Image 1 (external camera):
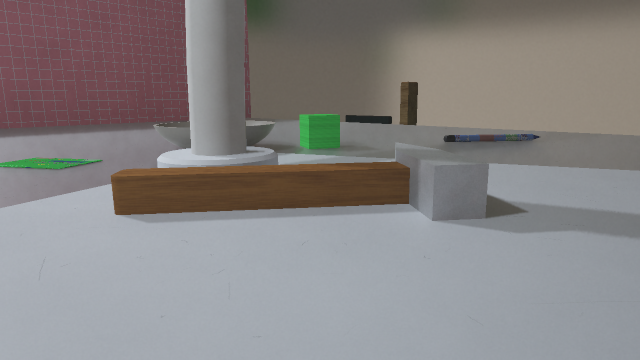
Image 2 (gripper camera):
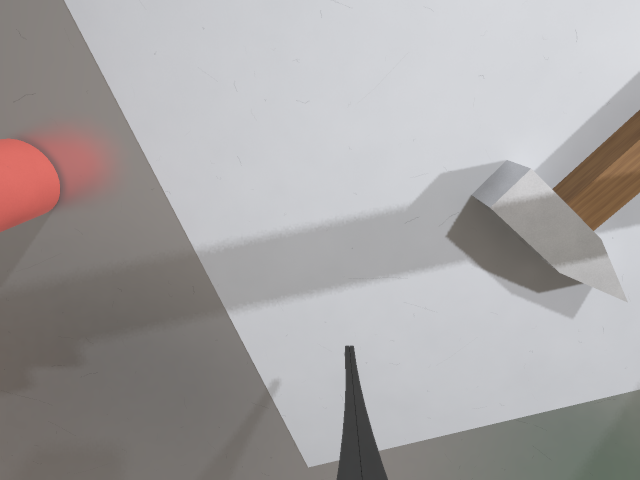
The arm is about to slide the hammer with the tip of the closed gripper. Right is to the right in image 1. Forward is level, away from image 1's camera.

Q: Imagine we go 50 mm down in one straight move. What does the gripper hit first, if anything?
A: Nothing
